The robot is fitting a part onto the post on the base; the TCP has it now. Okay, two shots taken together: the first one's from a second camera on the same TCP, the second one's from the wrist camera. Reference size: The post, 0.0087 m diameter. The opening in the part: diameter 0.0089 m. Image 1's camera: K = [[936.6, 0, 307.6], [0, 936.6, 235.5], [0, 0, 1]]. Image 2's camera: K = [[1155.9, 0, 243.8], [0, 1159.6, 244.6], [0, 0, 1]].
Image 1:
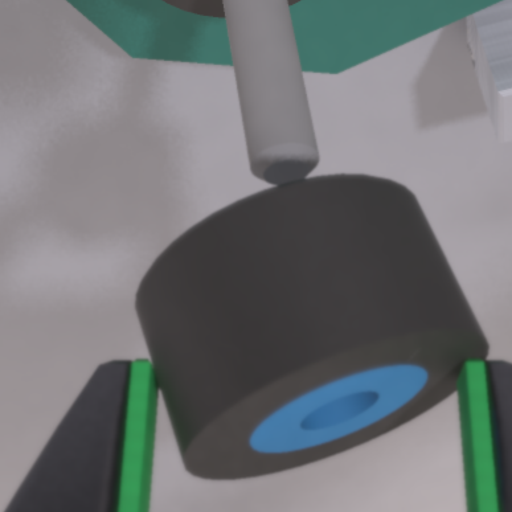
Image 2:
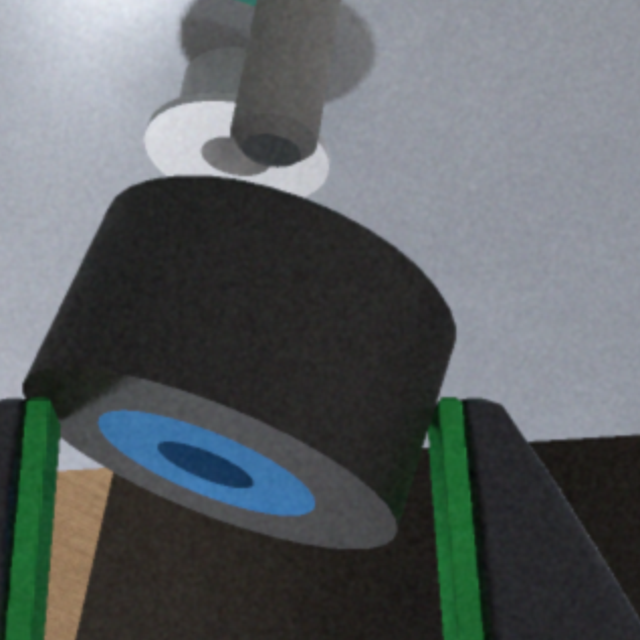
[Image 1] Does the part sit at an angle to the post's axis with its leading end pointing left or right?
Left
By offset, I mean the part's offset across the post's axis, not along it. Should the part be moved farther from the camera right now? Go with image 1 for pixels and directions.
Yes
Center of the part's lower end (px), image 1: (279, 260)
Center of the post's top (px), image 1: (286, 172)
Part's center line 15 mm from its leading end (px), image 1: (326, 377)
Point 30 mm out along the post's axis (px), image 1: (329, 406)
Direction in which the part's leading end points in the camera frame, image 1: [-0.35, -0.82, 0.45]
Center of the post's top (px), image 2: (271, 151)
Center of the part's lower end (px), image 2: (278, 279)
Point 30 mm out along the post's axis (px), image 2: (216, 445)
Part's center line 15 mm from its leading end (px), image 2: (221, 424)
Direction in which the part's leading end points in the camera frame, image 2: [0.35, -0.83, 0.44]
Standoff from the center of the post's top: 13 mm
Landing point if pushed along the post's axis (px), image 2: (298, 164)
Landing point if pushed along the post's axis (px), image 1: (263, 168)
